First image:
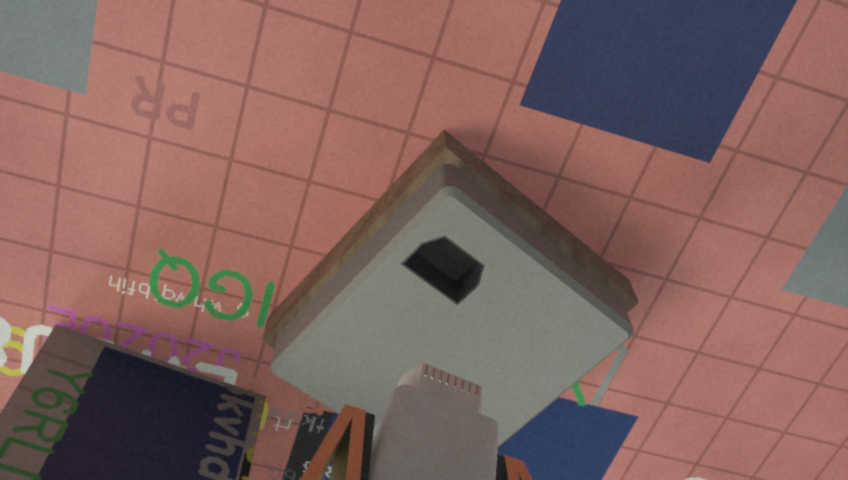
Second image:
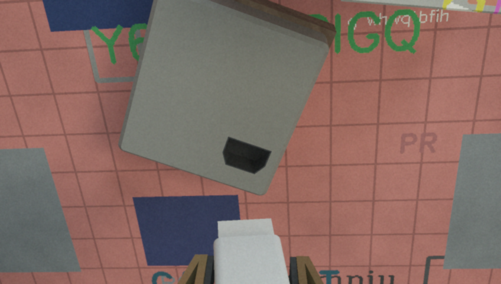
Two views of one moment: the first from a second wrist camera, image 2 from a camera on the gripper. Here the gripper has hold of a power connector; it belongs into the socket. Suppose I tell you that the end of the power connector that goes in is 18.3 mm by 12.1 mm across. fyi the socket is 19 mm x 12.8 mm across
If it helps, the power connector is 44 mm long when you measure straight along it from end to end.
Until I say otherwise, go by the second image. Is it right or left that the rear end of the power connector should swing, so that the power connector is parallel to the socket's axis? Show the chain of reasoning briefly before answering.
Tip at (244, 233)
20 mm back along its center line: (249, 273)
If it were straight, that would be at (239, 274)
The difference has a component of 9.4 px right
At about 3.19 px/mm, that's 9.4 / 3.19 = 2.9 mm
Its rear end leans asin(2.9 / 20) = 8° that way, so its tip points left
=> Left

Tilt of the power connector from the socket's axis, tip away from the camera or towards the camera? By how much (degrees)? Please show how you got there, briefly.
Tip at (244, 233)
20 mm back along its center line: (249, 273)
If it were straight, that would be at (239, 274)
The difference has a component of 1.2 px towards the camera
At about 2.4 px/mm, that's 1.2 / 2.4 = 0.5 mm
Its rear end leans asin(0.5 / 20) = 1° that way, so its tip points away from the camera
=> 1° away

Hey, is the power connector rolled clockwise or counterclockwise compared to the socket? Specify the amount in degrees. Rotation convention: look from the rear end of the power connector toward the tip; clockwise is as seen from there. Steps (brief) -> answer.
Across its tip, its midline runs from (218, 234) to (270, 232)
Matched to the socket, that would run from (219, 227) to (269, 238)
So it's rolled about 19° counterclockwise
=> 19° counterclockwise

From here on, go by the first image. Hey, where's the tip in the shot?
(441, 395)

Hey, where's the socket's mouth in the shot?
(447, 268)

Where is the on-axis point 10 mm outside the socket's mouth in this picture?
(448, 289)

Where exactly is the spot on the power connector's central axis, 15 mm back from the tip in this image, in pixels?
(433, 443)

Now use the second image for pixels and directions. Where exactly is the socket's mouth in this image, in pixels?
(244, 156)

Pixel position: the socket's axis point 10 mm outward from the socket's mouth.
(243, 168)

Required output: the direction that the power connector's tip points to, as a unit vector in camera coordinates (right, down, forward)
[-0.09, -0.47, 0.88]

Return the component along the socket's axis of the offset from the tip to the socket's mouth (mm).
52.4

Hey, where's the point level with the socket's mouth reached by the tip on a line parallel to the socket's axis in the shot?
(253, 158)

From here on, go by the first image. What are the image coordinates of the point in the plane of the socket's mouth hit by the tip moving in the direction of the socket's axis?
(434, 262)

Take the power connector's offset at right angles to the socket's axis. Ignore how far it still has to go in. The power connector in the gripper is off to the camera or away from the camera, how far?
To the camera, 2.1 mm.

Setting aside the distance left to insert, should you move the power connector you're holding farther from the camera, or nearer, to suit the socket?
Farther
